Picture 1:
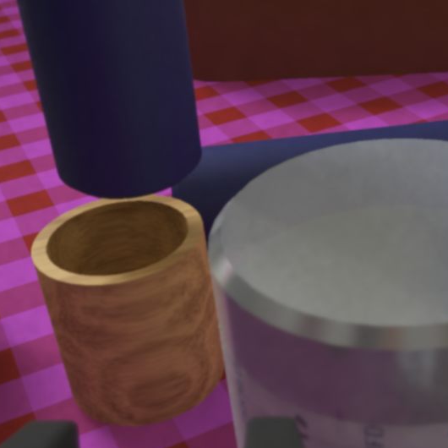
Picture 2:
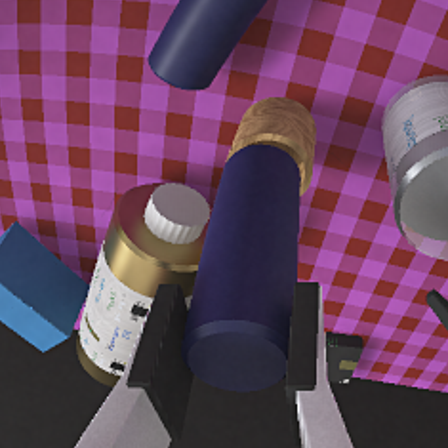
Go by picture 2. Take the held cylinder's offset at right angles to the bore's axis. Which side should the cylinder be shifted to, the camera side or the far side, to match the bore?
The far side, 6.3 mm.
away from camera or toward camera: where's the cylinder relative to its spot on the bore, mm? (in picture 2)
toward camera, 6.3 mm
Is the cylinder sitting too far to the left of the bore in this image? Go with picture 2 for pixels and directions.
Yes
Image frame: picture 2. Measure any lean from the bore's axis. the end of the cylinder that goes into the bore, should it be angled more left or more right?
right
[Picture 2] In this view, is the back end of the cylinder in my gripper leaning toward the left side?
No
